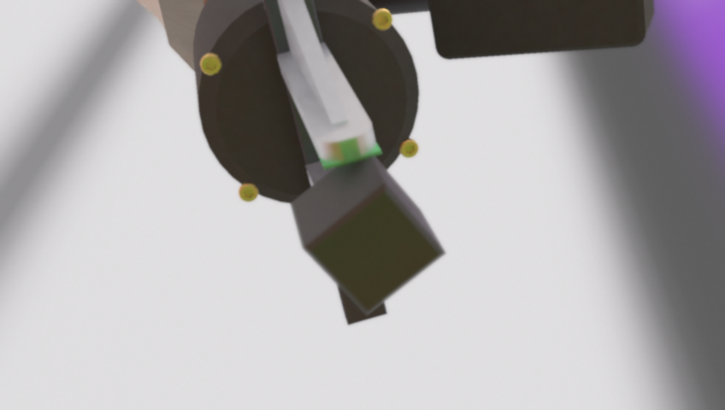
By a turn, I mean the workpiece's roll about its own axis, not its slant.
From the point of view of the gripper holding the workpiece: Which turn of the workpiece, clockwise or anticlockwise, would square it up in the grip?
anticlockwise
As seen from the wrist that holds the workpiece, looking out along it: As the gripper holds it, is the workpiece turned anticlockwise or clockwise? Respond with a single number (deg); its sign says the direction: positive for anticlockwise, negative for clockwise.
-26
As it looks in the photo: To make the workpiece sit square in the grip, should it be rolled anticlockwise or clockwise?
clockwise
